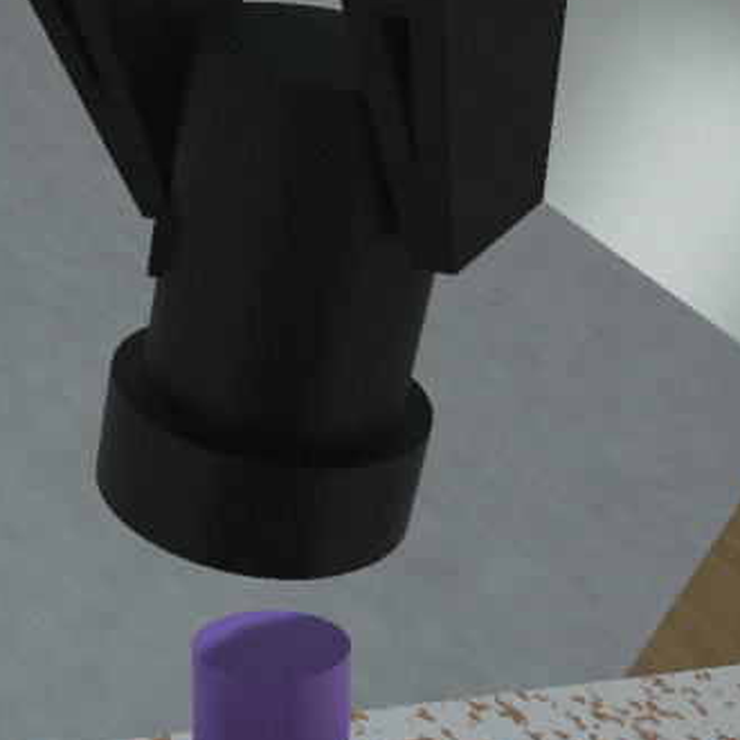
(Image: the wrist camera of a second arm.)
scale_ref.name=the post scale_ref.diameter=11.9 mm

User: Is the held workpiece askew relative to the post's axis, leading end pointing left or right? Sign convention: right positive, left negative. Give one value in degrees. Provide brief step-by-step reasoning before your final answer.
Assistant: Leading end at [252, 493]
30 mm back along its center line: [330, 90]
If it were straight, that would be at [251, 68]
The difference has a component of 77.4 px right
At about 15.42 px/mm, that's 77.4 / 15.42 = 5.0 mm
Its back end leans asin(5.0 / 30) = 10° that way, so its leading end points left
Final answer: -10
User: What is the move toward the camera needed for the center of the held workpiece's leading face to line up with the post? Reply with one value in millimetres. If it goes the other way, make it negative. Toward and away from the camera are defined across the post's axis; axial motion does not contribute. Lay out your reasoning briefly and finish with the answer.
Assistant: Leading end at [252, 493], post at [271, 643]
Gap along the axis ≈ 12.7 mm
Pushed straight on, it lands at [252, 655]
Its miss has a component of 11.6 px toward the camera
Scale that way ≈ 6.01 px/mm
Offset = 11.6 / 6.01 = 1.9 mm
Final answer: -1.9
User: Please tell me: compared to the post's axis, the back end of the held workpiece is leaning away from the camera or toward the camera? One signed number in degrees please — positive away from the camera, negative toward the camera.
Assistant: -9
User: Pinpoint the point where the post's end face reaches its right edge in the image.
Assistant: [350, 643]
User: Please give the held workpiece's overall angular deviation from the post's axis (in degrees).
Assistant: 13°
